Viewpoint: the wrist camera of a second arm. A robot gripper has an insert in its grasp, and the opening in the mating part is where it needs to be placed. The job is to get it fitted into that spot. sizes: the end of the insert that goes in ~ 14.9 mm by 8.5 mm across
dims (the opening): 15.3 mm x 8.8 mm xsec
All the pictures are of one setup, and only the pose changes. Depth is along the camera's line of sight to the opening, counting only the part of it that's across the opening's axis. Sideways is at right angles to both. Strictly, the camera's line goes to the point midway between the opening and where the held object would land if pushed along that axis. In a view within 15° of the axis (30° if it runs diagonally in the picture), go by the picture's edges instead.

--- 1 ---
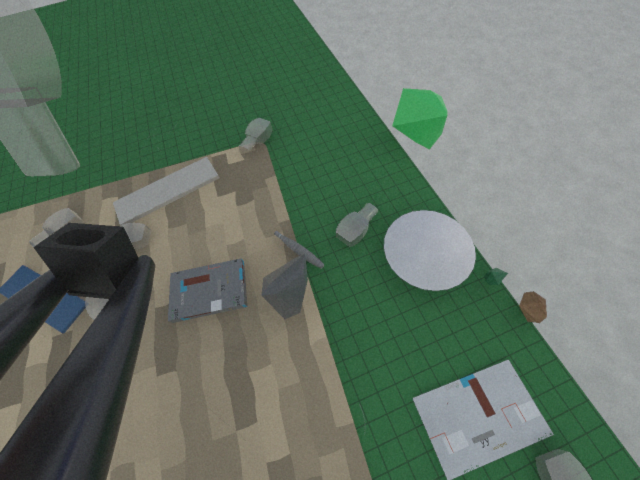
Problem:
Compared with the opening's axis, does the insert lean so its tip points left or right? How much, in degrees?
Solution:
Right, 2 degrees
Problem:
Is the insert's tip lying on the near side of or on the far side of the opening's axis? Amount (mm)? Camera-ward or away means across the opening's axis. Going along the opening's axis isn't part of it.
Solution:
Far side, 2.7 mm
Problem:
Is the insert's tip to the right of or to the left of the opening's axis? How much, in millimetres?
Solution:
Right, 2.7 mm
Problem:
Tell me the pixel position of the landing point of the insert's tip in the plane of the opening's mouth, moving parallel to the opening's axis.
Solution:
[87, 229]
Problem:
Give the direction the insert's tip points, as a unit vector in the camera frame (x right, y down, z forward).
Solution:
[0.04, 0.80, 0.59]

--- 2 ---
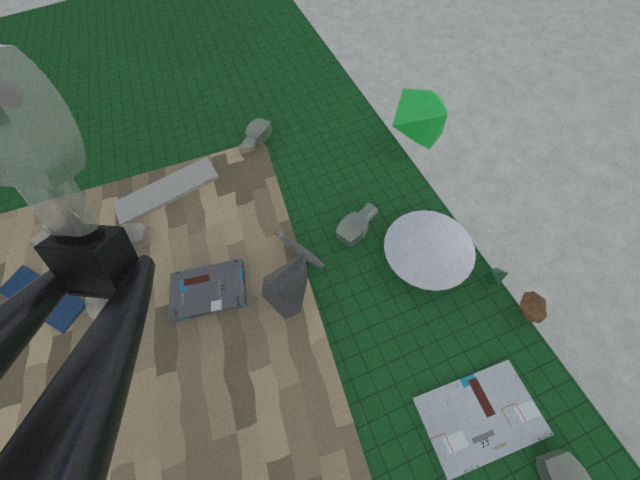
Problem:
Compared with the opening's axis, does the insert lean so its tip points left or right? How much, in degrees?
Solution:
Right, 3 degrees
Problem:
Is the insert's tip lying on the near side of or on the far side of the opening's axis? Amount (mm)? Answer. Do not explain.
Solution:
Near side, 0.1 mm
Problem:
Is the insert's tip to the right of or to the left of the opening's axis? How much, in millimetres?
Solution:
0.0 mm
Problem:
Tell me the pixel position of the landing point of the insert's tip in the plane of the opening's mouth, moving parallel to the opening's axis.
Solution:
[80, 235]
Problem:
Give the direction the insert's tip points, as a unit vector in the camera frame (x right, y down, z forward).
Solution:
[-0.01, 0.77, 0.64]

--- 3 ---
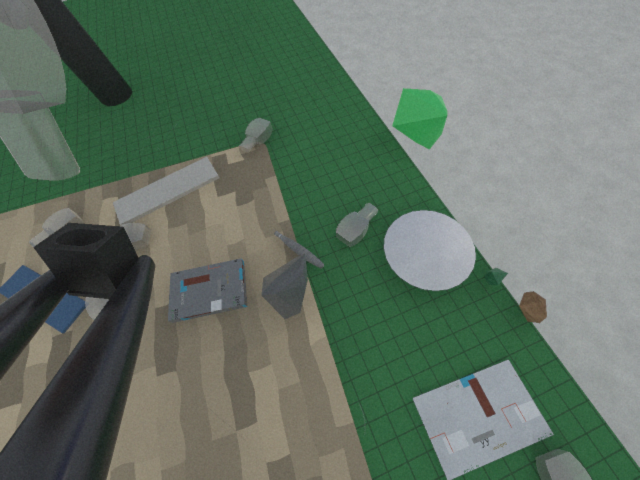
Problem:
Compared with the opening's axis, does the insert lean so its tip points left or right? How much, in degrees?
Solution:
0 degrees
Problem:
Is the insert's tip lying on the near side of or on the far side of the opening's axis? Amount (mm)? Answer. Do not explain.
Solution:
Far side, 0.5 mm
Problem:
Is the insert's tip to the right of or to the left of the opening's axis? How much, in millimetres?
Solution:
Right, 2.4 mm
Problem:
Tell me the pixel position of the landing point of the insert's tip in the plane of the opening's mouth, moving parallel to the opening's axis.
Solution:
[88, 232]
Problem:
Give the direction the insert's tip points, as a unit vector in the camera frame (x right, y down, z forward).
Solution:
[-0.01, 0.80, 0.60]

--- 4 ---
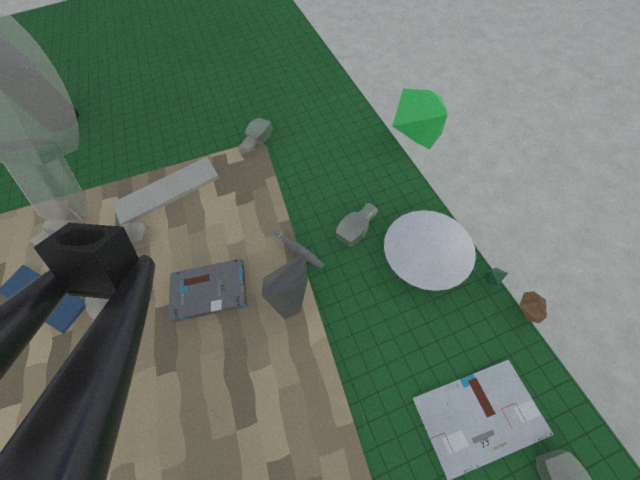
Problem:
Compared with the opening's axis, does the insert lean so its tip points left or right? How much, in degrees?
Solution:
0 degrees
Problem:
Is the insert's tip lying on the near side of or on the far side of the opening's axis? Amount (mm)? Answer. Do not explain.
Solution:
0.0 mm
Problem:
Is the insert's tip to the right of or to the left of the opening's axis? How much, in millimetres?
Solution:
0.0 mm
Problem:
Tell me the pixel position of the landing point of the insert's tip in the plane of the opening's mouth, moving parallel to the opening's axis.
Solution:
[80, 235]
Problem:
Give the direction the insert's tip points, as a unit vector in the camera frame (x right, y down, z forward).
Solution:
[-0.01, 0.80, 0.60]

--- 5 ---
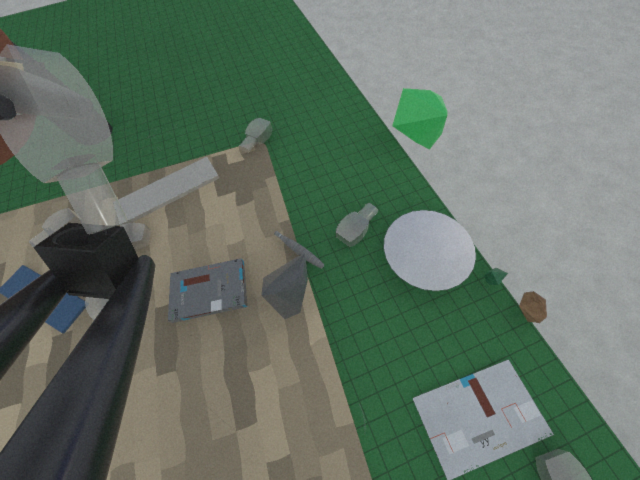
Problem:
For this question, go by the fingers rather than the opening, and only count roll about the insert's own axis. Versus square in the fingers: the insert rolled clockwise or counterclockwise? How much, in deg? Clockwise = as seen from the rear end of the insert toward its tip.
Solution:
Counterclockwise, 1 degree
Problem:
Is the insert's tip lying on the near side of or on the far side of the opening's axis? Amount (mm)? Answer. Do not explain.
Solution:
Near side, 9.3 mm
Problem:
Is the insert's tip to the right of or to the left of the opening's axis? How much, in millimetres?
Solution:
Right, 7.7 mm
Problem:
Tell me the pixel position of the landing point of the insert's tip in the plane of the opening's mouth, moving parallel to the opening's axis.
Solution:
[113, 238]
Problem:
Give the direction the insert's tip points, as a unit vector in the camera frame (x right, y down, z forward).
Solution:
[0.32, 0.92, 0.23]

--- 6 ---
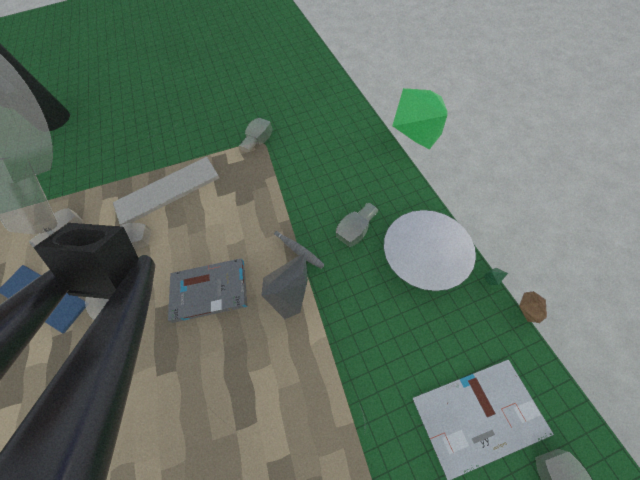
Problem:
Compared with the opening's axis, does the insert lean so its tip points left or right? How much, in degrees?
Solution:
Left, 6 degrees
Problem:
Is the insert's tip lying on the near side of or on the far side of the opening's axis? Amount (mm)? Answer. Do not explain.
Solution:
Far side, 12.6 mm
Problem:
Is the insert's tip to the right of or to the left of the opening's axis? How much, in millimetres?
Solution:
Left, 9.2 mm
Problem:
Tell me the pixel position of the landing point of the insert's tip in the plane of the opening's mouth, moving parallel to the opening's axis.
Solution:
[37, 232]
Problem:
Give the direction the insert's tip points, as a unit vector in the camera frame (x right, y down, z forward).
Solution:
[-0.07, 0.85, 0.53]

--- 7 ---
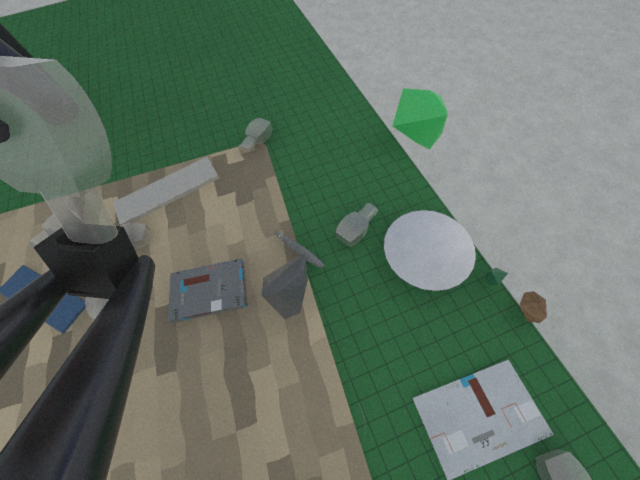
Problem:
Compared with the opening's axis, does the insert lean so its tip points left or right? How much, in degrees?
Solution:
Left, 1 degree
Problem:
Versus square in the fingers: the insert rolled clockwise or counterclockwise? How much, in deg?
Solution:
0 degrees
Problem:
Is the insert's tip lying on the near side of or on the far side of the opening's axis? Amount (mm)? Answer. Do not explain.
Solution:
Near side, 4.4 mm
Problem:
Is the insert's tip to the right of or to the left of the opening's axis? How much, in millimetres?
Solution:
Right, 3.4 mm
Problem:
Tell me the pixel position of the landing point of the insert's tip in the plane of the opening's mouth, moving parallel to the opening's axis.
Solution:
[95, 237]
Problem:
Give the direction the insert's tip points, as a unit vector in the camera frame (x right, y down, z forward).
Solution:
[-0.05, 0.79, 0.61]

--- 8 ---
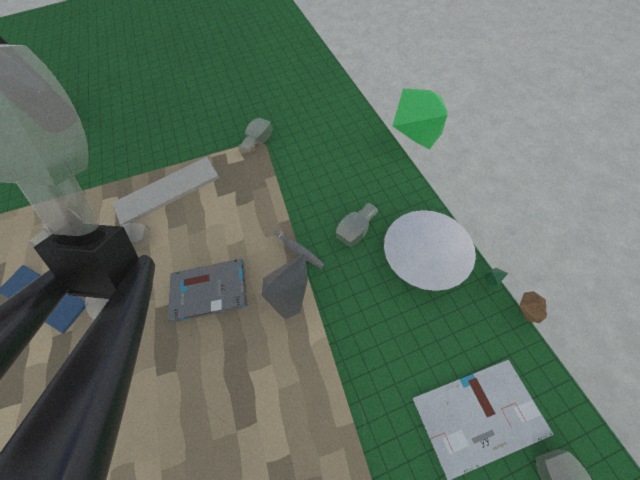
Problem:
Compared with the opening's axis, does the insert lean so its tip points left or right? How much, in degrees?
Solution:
0 degrees
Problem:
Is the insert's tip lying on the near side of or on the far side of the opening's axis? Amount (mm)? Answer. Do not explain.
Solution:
0.0 mm
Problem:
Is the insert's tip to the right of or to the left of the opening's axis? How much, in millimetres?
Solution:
0.0 mm
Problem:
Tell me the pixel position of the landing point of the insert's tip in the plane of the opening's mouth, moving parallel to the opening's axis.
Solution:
[80, 235]
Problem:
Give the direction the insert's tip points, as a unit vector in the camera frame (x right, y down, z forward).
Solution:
[-0.01, 0.80, 0.60]
